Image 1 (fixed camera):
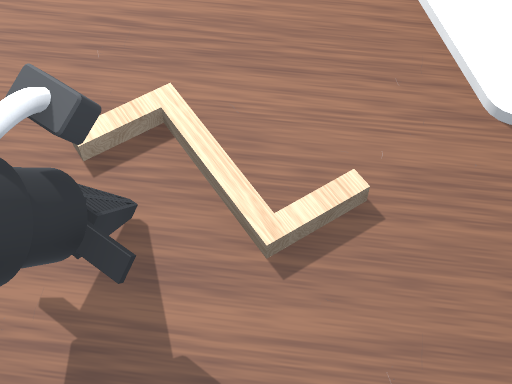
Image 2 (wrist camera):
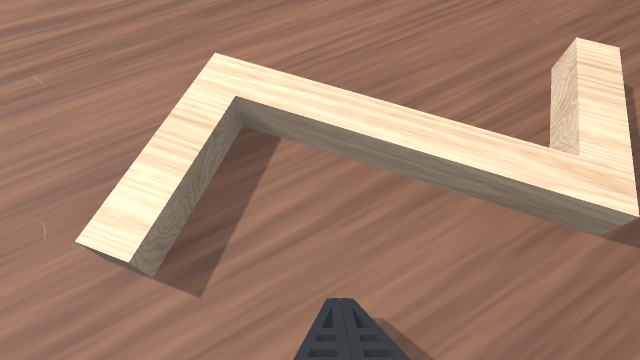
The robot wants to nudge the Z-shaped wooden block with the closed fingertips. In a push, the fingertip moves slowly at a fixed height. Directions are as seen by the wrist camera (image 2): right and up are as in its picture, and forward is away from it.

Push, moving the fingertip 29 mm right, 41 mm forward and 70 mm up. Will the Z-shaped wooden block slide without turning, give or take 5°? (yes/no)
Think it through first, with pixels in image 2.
The push goes from [339, 314] to [403, 112].
In image 2, it goes mostly up.
The center of mass is at [396, 139].
The push's line passes through the center of mass.
Pushing up, through the center of mass, slides it with almost no turn.
Answer: yes
